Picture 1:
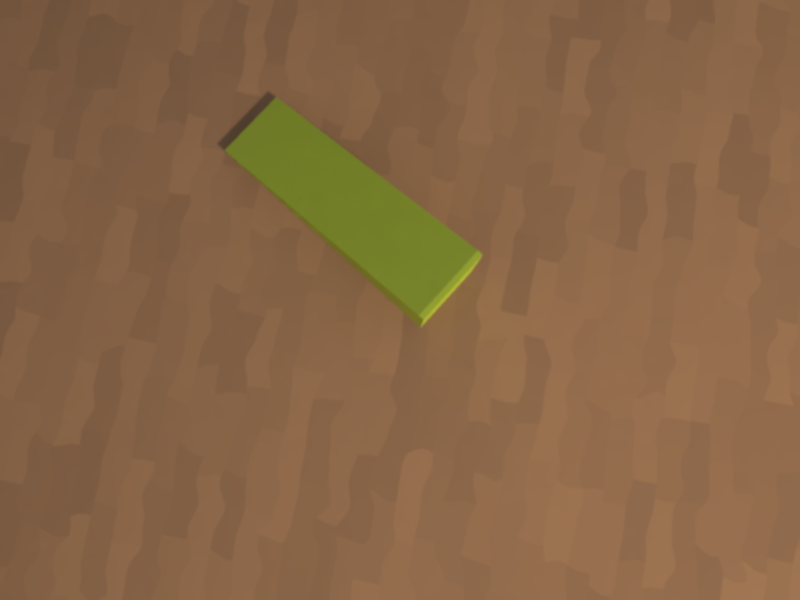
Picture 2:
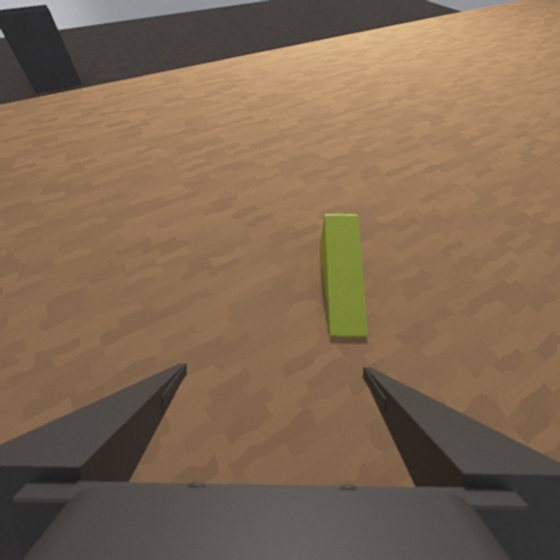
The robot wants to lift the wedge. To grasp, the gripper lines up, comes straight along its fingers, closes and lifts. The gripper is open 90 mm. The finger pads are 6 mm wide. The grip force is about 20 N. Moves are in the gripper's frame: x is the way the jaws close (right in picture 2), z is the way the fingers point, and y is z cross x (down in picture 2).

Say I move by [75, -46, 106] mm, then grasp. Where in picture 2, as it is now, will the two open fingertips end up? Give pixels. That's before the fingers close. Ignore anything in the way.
[314, 263] and [423, 266]

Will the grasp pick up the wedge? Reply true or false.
true

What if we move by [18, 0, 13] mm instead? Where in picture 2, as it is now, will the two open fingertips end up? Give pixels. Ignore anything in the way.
[226, 359] and [389, 362]

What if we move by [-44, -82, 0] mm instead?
[90, 202] and [280, 207]

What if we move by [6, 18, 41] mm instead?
[214, 368] and [353, 371]

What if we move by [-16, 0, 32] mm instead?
[175, 346] and [322, 349]

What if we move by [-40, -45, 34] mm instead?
[133, 272] and [285, 275]

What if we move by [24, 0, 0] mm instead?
[234, 369] and [409, 373]

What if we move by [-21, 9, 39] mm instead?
[171, 356] and [312, 359]
